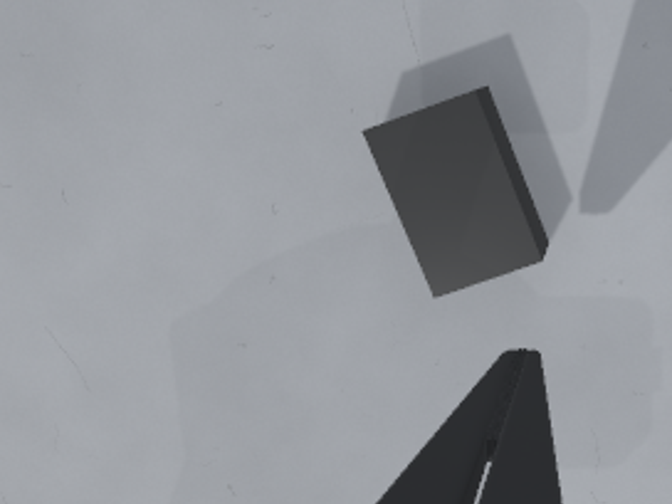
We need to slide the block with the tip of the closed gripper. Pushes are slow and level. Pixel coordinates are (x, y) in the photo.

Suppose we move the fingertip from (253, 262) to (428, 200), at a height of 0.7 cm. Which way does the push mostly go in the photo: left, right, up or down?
right

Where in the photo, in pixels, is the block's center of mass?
(461, 190)

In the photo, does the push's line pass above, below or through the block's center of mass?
Through it

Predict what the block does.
It slides along with almost no turn.
